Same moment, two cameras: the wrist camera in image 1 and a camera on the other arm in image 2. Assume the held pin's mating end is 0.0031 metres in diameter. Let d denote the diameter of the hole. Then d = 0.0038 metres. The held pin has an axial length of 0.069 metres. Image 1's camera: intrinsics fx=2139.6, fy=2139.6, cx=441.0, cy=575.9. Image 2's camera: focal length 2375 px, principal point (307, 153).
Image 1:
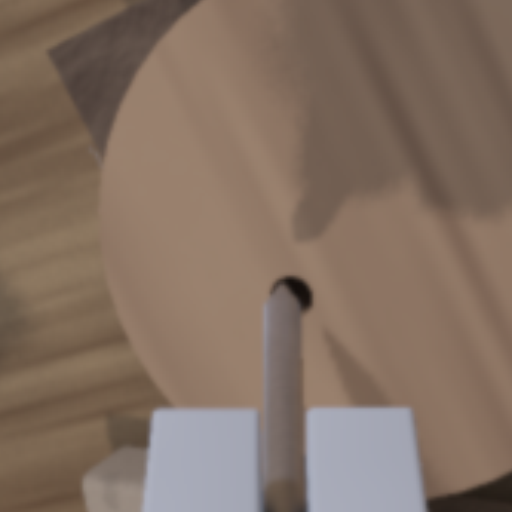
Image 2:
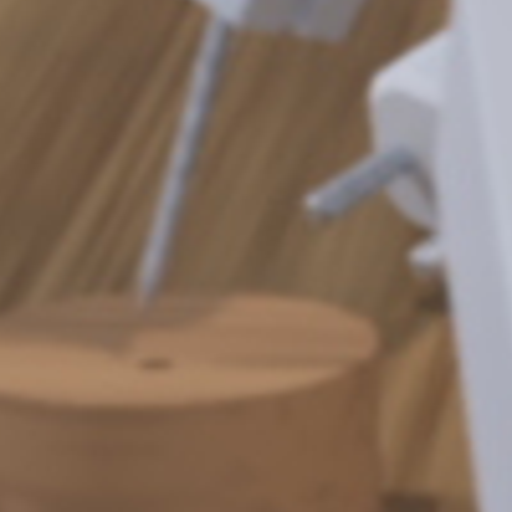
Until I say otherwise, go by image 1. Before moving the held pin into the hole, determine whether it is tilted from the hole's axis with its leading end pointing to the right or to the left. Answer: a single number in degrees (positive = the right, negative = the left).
-11.2
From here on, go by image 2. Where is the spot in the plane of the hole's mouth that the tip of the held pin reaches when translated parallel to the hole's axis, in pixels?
(142, 361)
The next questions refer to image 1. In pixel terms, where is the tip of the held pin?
(282, 286)
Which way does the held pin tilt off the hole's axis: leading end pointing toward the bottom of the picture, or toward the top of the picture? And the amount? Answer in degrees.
up, 12.7 deg
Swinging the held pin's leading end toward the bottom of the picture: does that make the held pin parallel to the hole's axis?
yes
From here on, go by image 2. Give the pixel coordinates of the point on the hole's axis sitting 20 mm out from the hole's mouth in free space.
(149, 178)
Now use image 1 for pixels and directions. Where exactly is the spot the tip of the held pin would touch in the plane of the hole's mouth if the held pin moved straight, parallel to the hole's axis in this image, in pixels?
(292, 274)
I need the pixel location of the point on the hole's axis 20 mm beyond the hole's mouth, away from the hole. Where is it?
(241, 355)
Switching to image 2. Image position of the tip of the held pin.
(140, 319)
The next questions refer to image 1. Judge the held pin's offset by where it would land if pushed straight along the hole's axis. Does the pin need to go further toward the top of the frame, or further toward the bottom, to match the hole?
Further toward the bottom
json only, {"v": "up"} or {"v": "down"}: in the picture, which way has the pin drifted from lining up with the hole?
{"v": "up"}
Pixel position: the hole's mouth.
(291, 297)
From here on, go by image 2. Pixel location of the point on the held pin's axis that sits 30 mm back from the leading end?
(216, 47)
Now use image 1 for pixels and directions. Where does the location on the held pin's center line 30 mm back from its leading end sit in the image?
(284, 465)
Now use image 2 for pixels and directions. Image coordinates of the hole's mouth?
(155, 365)
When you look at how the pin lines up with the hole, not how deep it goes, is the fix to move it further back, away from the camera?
No
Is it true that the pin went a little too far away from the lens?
Yes
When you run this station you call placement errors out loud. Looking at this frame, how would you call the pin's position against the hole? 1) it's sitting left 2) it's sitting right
1
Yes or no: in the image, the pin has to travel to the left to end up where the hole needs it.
No
